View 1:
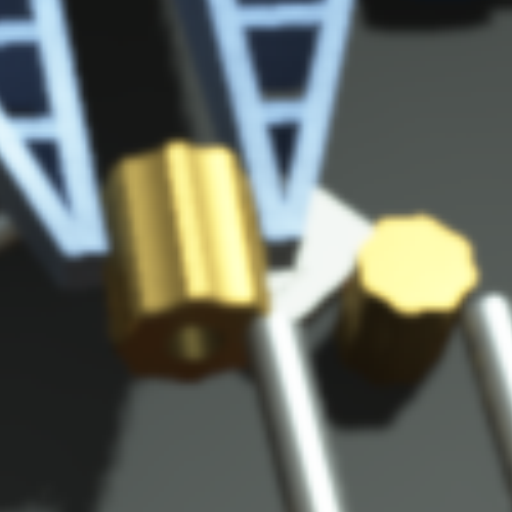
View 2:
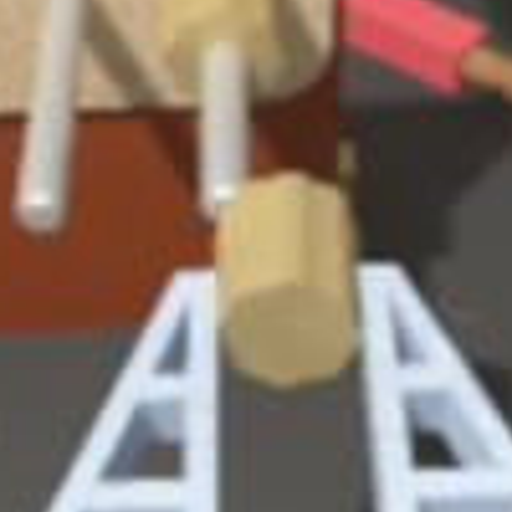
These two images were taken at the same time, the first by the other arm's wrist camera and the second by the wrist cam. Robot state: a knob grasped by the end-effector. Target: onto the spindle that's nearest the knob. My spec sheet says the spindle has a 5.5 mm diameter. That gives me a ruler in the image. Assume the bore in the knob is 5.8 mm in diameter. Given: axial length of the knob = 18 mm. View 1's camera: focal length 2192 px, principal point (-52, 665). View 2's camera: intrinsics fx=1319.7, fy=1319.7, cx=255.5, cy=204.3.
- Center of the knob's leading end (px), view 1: (195, 343)
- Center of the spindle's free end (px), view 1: (270, 329)
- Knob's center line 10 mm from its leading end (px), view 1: (181, 257)
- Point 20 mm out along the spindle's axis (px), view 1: (231, 169)
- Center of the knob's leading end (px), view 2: (287, 224)
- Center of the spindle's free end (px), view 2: (226, 208)
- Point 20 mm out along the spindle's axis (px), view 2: (228, 344)
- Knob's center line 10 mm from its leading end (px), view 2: (287, 285)
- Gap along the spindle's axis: 1 mm
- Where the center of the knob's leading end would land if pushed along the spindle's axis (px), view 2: (287, 220)
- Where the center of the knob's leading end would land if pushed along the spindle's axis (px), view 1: (196, 349)
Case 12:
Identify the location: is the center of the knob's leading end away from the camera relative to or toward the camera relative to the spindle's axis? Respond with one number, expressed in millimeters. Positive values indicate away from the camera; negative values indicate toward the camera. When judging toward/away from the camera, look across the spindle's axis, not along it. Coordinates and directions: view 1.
0
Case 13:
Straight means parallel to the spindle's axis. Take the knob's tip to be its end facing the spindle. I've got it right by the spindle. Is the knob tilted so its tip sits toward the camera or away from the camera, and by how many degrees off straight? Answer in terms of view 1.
Tip away from the camera, 3°
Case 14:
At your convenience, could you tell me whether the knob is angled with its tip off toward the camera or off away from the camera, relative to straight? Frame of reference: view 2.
Away
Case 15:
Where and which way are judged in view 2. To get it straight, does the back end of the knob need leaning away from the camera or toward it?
Away from the camera
